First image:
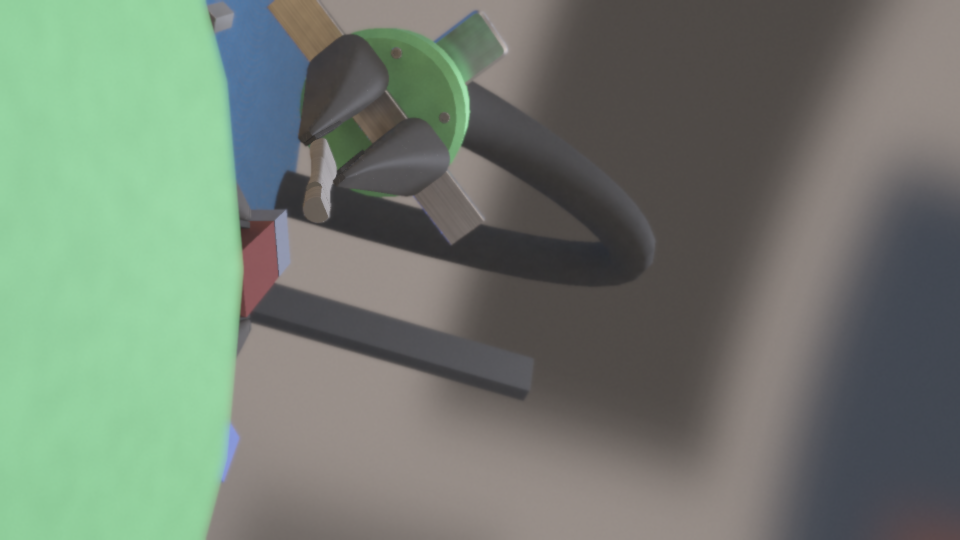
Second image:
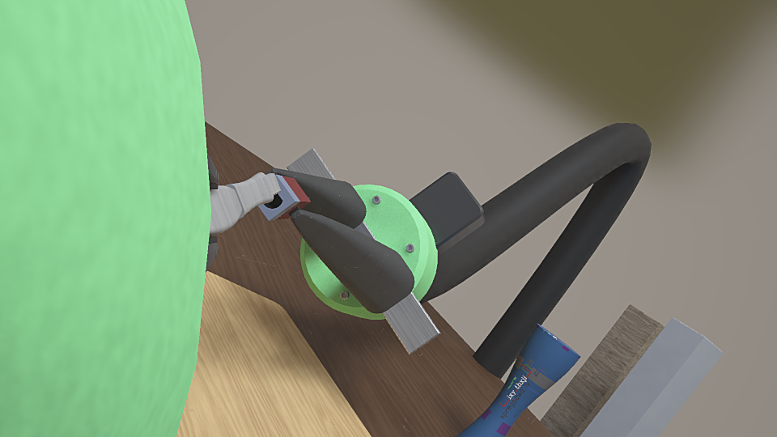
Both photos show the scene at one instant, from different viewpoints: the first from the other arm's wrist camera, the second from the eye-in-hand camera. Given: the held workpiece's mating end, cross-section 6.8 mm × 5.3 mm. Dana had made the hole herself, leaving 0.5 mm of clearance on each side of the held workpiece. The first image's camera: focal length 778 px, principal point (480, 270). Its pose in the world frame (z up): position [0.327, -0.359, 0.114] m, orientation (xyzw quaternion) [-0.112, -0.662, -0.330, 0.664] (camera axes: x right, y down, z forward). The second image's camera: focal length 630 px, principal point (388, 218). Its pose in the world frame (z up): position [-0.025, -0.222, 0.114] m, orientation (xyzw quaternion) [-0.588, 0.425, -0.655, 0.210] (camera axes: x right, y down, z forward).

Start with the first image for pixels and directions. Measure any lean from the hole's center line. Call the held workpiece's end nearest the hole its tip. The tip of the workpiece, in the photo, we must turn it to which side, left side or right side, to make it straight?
left
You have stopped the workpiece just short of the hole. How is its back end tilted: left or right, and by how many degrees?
Left, 9°
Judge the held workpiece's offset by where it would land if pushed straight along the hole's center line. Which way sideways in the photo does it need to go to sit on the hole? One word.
left
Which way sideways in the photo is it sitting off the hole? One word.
right
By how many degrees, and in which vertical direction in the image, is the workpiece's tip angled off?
5° down
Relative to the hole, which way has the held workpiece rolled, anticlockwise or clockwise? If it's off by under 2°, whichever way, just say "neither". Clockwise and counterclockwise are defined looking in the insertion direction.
Clockwise
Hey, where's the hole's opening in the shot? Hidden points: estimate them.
(260, 236)
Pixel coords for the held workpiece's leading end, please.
(317, 210)
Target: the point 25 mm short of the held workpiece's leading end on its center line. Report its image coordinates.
(320, 181)
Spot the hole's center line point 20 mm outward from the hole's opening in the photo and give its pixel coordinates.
(283, 214)
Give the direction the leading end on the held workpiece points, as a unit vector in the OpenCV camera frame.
[0.15, 0.38, -0.91]
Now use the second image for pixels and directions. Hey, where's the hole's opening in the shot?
(272, 197)
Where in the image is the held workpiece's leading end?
(272, 183)
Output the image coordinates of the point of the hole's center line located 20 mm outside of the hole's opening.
(257, 197)
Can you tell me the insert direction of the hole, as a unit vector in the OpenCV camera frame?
[0.05, -0.02, 1.00]
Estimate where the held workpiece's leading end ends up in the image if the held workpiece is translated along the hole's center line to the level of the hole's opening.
(288, 186)
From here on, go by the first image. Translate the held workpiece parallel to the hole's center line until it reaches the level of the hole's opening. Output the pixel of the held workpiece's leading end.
(294, 236)
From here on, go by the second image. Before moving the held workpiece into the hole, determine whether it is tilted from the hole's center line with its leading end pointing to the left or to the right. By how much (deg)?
4° right
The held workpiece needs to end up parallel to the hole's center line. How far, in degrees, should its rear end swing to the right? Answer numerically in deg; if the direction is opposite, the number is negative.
4
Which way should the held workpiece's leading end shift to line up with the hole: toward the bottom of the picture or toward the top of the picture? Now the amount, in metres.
0.0040 m down
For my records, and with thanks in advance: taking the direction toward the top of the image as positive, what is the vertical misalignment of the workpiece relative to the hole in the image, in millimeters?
+4.0 mm
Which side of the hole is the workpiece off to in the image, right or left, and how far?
Right, 5.7 mm
